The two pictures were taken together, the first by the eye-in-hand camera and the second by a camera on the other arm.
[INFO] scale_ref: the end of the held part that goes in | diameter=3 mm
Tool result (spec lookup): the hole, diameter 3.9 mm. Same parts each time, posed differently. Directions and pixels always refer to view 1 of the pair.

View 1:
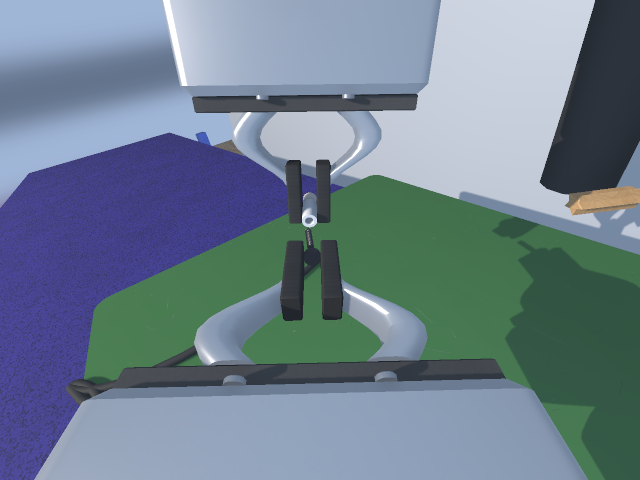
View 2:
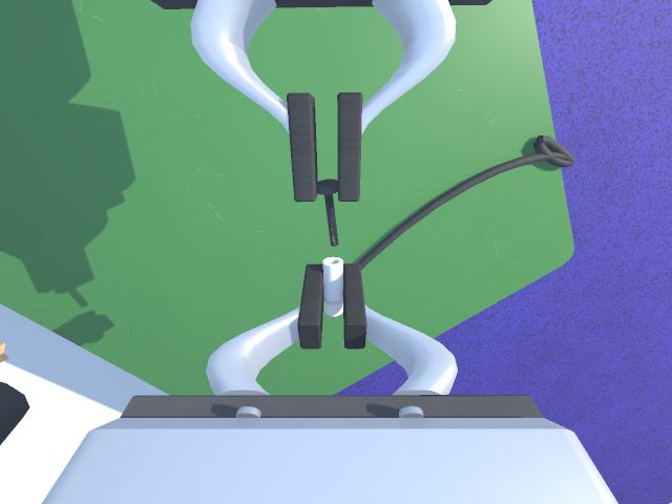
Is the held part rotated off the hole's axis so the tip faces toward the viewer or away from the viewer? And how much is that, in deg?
8° away
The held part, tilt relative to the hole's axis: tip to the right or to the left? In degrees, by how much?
5° left
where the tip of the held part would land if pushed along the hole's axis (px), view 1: (308, 223)

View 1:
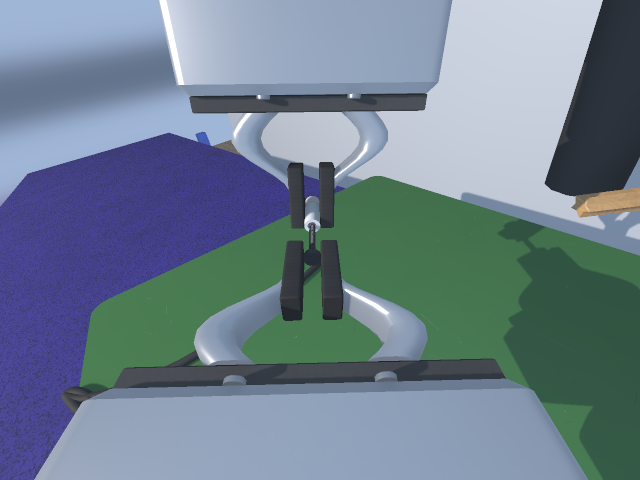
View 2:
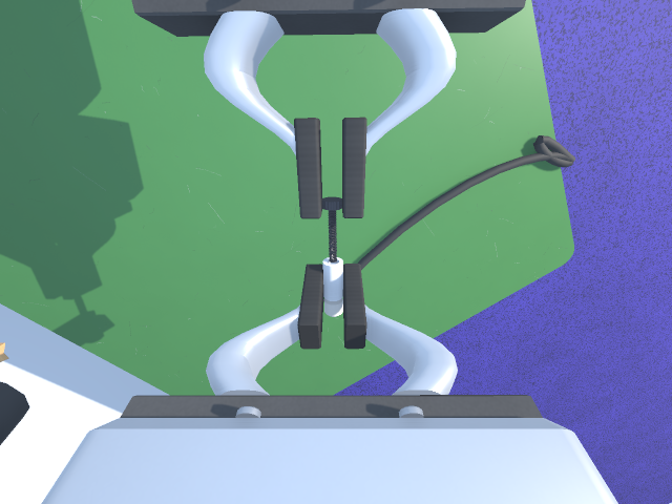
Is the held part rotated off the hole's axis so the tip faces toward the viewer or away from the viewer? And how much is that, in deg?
0°
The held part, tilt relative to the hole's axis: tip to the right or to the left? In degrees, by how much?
0°
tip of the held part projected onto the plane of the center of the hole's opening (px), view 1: (312, 226)

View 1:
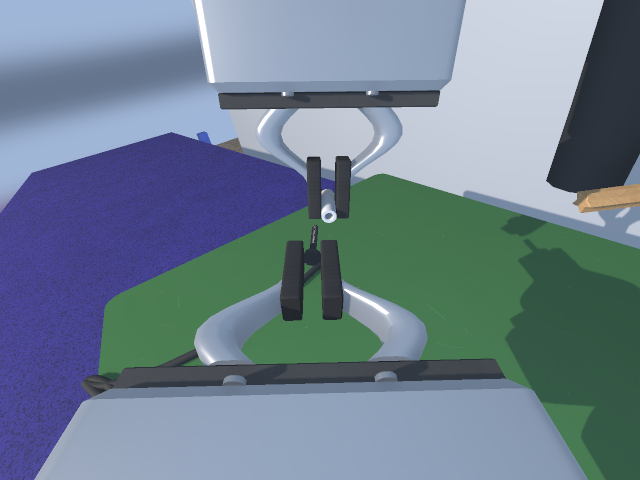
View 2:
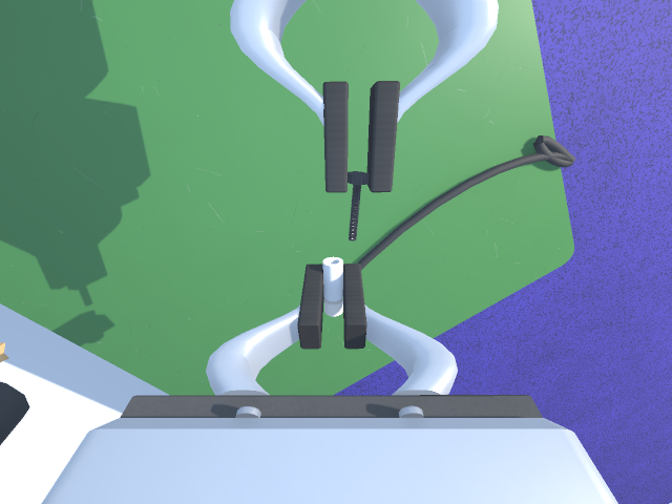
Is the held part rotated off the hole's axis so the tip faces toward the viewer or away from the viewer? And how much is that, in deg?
2° away
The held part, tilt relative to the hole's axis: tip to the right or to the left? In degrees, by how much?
4° right
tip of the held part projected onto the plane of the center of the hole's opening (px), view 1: (315, 217)

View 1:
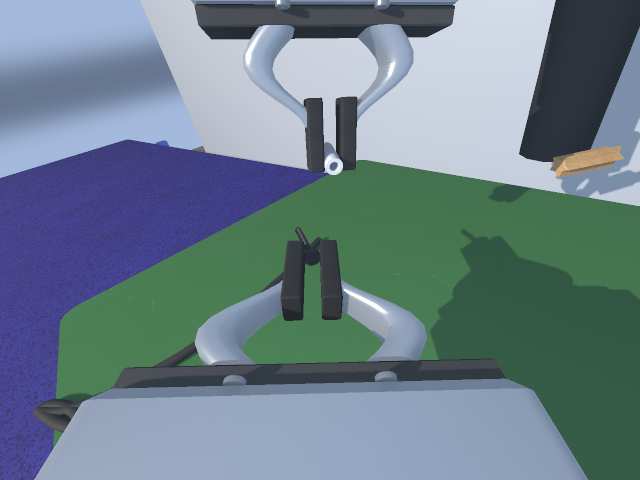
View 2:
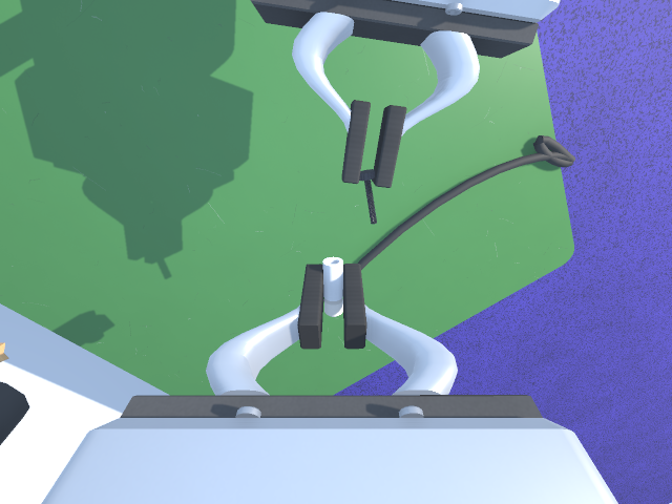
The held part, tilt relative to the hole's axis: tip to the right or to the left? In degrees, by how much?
11° left
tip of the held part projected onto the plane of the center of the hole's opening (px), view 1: (296, 223)

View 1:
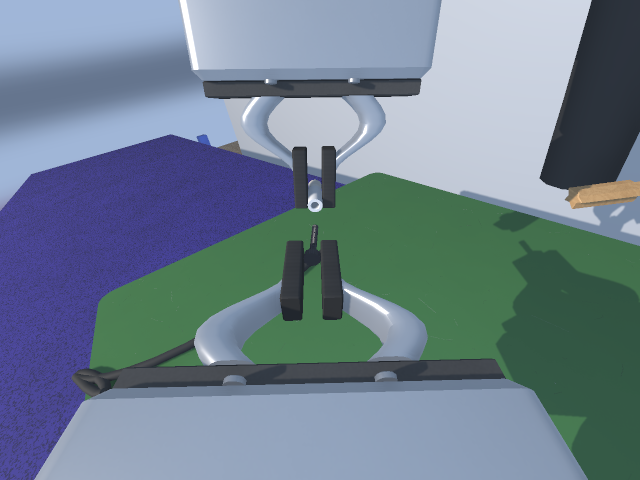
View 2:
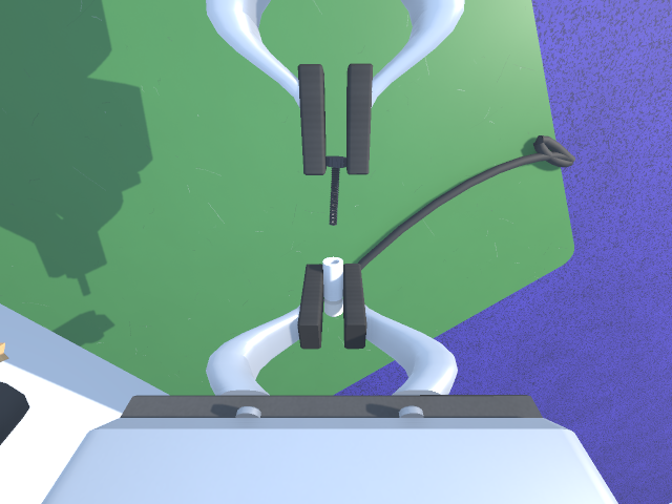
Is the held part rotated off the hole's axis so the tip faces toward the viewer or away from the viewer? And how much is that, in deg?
0°
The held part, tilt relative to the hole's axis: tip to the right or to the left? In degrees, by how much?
4° right
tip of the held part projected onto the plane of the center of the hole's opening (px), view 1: (315, 211)
